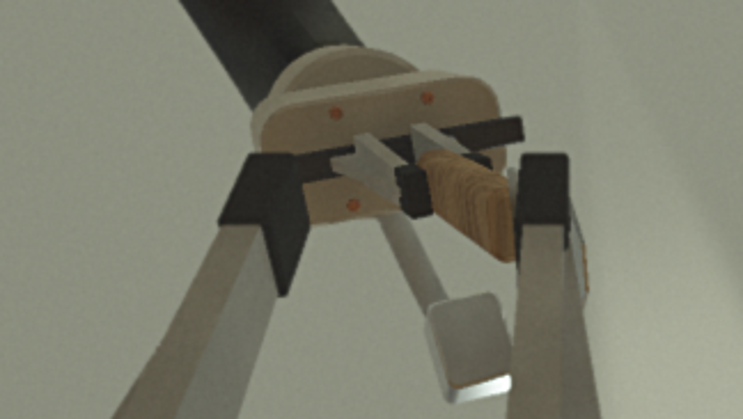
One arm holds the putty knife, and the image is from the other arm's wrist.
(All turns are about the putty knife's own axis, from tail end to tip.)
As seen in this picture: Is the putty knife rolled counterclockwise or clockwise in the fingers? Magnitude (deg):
clockwise, 3°
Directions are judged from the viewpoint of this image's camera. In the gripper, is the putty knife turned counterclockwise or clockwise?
clockwise
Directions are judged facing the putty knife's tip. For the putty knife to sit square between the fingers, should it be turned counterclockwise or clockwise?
counterclockwise
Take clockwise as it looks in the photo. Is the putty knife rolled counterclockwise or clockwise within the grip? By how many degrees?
clockwise, 3°
